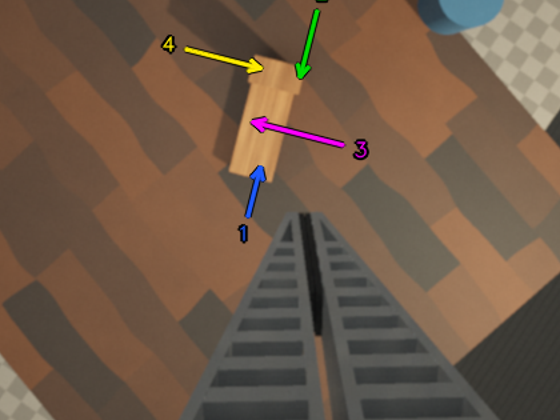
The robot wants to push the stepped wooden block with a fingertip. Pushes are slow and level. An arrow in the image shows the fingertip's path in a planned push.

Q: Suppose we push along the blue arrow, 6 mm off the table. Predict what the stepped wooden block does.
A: It slides along with almost no turn.
